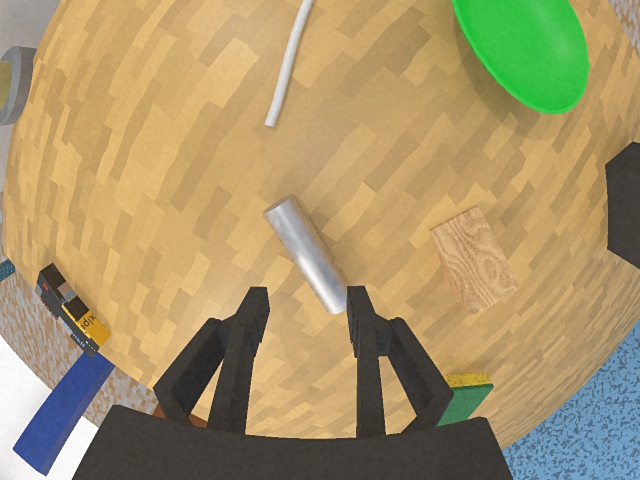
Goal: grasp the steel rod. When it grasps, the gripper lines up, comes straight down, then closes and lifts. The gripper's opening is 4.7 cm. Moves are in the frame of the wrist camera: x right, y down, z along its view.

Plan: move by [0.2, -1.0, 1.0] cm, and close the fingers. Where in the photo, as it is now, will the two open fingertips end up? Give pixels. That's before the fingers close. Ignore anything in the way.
[274, 279] and [348, 278]

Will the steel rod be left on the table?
Yes
